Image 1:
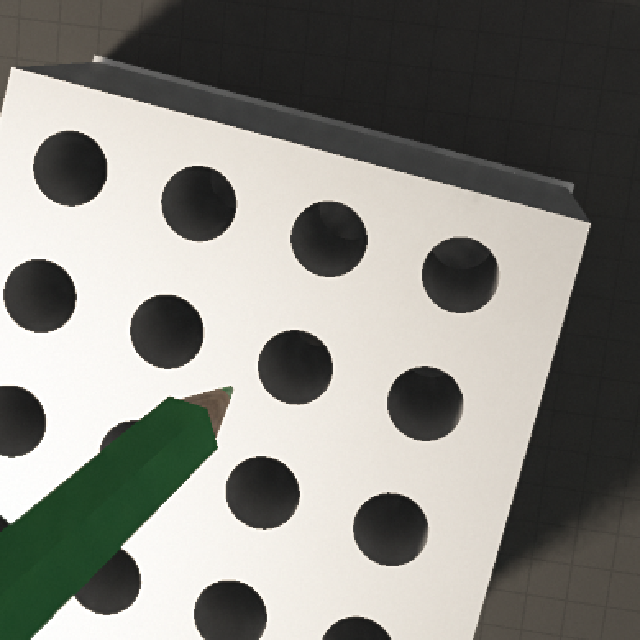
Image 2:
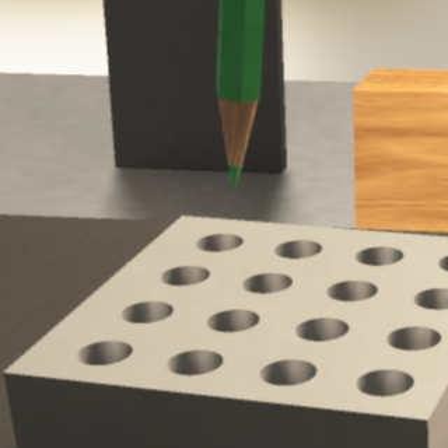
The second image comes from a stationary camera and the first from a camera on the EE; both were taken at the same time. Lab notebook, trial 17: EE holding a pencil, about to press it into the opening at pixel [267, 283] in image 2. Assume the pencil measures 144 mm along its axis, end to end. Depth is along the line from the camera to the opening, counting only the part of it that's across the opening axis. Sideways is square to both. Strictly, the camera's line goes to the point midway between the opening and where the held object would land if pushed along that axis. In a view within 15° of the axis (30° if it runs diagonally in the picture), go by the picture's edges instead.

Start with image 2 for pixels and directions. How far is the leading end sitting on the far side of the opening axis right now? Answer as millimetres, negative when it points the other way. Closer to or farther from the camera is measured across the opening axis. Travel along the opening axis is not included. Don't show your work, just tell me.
-26.2

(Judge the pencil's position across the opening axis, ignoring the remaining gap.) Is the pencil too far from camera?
No

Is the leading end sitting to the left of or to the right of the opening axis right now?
left

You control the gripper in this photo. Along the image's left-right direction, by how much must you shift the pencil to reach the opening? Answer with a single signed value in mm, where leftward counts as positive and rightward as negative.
-5.5 mm

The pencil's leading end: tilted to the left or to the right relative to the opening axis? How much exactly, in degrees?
7° left

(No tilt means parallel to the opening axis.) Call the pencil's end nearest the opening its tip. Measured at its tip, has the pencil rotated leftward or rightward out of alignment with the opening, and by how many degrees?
Leftward, 7°
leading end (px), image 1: [230, 389]
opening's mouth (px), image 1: [262, 493]
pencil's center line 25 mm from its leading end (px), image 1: [164, 449]
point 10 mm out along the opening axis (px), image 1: [252, 515]
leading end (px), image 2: [234, 185]
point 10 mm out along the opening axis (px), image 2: [264, 245]
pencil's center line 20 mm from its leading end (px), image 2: [238, 95]
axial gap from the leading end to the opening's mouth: 35.1 mm
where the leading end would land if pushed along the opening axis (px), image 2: [247, 331]
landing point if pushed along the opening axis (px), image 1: [269, 331]
